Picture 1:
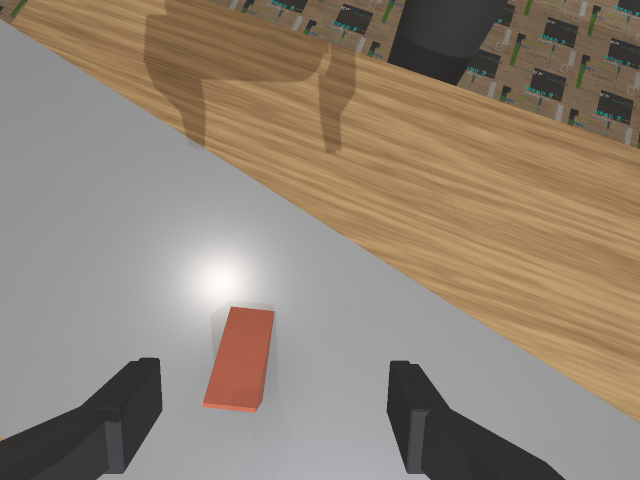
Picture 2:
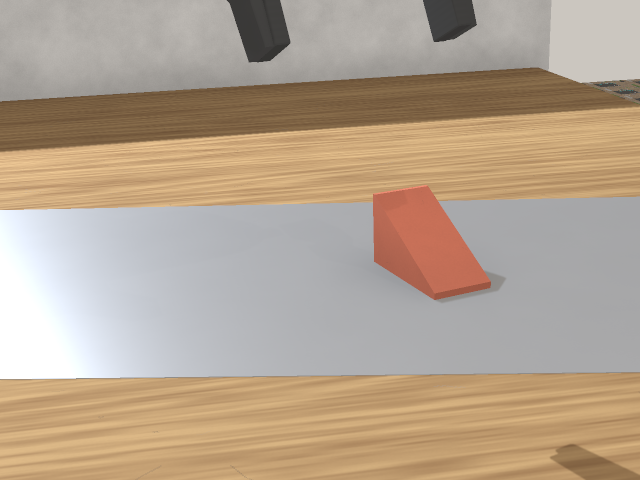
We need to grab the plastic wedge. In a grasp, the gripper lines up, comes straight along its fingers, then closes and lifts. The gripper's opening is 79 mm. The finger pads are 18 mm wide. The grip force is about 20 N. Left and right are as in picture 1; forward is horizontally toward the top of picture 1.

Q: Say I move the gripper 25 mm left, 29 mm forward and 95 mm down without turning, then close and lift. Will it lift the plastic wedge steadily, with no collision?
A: Yes

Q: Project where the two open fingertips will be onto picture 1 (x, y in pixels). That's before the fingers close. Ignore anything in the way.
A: (184, 314) and (312, 316)

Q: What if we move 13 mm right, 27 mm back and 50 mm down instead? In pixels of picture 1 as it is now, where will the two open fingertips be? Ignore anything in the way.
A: (224, 432) and (393, 433)

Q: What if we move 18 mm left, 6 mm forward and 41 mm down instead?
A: (157, 359) and (329, 361)
